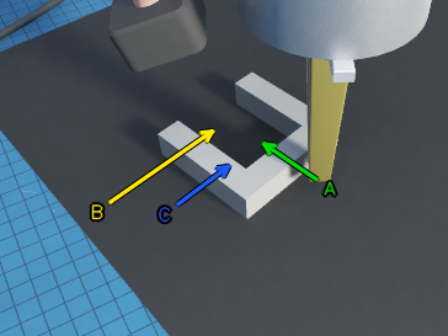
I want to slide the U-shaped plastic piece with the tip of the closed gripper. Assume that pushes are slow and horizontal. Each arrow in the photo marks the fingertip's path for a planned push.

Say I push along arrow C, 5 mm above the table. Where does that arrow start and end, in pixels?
From (178, 204) to (228, 166)

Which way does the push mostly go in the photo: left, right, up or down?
right

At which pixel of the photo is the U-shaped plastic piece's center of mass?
(258, 145)

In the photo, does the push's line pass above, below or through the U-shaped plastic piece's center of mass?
Through it

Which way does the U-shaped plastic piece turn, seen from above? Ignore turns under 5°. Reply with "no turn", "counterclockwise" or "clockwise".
no turn
